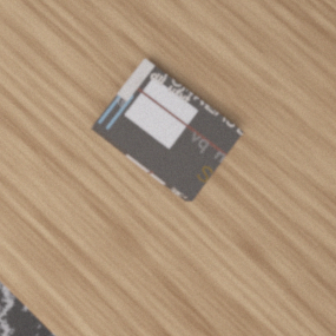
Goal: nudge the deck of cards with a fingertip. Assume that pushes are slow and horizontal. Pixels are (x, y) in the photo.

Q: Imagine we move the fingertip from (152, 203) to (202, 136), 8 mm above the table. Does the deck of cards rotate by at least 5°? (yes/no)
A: yes
